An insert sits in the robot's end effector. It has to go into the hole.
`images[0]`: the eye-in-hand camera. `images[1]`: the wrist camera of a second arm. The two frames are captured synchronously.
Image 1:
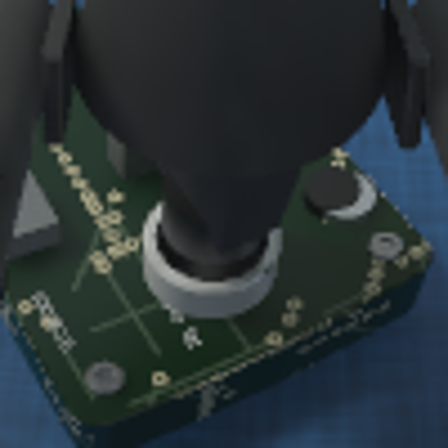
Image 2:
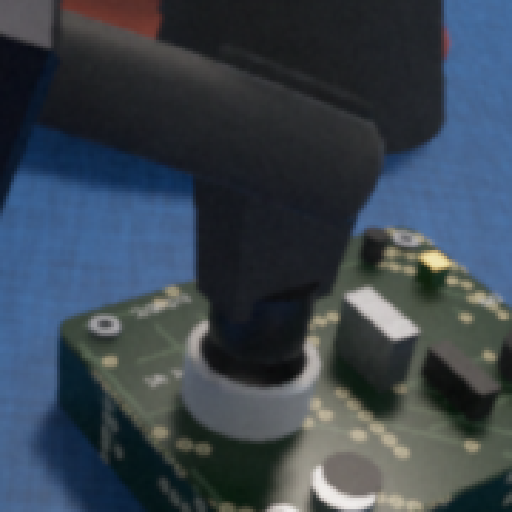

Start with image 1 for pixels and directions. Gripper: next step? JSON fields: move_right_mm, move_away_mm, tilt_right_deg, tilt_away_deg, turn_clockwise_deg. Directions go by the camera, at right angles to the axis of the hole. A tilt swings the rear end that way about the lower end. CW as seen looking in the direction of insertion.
{"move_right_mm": 0.0, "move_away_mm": 0.0, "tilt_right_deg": 0, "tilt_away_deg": 0, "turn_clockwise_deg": 0}
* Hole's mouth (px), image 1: (212, 236)
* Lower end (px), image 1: (213, 225)
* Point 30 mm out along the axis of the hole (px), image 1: (227, 88)
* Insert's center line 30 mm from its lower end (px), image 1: (228, 71)
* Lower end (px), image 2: (256, 333)
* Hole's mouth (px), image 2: (253, 351)
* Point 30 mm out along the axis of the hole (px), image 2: (290, 133)
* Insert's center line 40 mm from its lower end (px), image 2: (306, 23)
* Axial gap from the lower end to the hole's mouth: 2.9 mm
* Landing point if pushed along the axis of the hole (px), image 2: (253, 352)
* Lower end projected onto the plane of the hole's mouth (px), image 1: (212, 237)
